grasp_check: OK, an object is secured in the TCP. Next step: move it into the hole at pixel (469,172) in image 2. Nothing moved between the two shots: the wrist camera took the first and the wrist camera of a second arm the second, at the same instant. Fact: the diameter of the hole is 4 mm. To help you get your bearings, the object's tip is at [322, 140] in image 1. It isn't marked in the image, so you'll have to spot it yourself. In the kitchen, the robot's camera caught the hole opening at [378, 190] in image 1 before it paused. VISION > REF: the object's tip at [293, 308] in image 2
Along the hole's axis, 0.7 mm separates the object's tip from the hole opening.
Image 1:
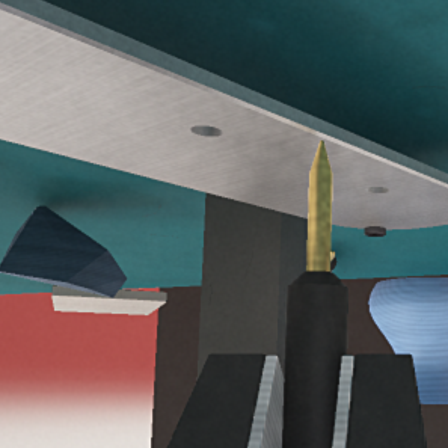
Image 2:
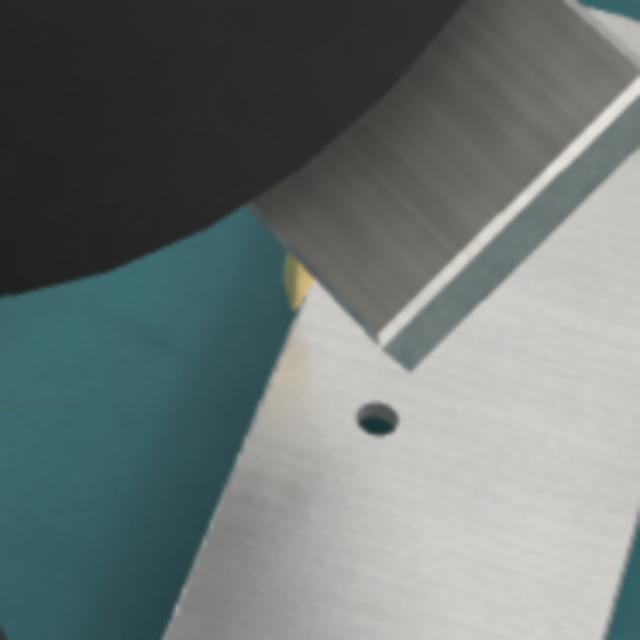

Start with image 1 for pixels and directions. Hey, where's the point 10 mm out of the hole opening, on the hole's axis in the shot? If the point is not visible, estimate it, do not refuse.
[377, 249]
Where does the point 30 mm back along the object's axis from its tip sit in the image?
[315, 376]
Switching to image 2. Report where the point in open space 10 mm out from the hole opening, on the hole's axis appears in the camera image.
[487, 99]
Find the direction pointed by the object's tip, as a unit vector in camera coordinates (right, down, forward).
[-0.04, 0.53, 0.85]
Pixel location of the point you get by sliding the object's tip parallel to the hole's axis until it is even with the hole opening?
[292, 313]
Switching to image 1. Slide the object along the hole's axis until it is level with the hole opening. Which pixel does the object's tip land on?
[322, 135]
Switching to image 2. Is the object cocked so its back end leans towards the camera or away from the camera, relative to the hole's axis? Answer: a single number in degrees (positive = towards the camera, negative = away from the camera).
0
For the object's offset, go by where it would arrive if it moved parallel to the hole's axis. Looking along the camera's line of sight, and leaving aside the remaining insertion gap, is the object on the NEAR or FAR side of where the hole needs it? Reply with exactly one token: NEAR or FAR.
NEAR
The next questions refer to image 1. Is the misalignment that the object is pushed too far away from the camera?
No
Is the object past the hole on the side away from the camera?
No
